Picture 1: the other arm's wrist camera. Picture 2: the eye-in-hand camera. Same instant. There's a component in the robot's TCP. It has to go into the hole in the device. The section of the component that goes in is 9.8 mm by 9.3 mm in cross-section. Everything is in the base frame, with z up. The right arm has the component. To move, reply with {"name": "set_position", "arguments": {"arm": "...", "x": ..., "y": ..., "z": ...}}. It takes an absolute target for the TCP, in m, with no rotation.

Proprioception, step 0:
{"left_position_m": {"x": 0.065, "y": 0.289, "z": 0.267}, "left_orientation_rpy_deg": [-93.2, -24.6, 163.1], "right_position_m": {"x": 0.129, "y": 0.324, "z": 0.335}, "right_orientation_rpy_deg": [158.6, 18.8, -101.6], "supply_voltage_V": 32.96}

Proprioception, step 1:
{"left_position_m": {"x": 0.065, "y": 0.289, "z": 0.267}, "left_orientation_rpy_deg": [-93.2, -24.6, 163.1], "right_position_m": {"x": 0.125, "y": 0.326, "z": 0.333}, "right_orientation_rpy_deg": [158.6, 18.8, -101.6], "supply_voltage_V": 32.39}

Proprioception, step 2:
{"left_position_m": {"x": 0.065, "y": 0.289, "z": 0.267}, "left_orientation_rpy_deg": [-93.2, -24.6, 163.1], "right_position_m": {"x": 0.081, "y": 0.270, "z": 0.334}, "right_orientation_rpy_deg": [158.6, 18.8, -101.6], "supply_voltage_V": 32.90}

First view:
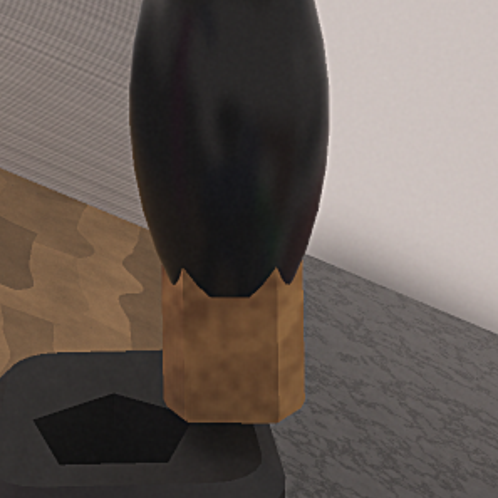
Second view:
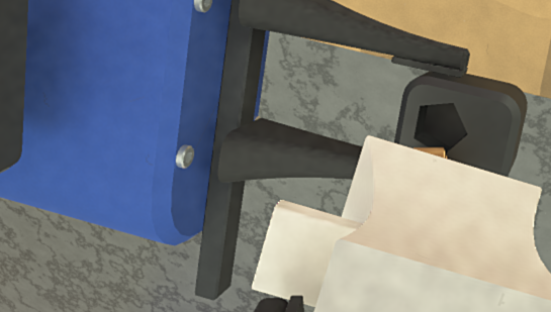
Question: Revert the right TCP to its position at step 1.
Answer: {"name": "set_position", "arguments": {"arm": "right", "x": 0.125, "y": 0.326, "z": 0.333}}

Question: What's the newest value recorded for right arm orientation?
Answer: [158.6, 18.8, -101.6]
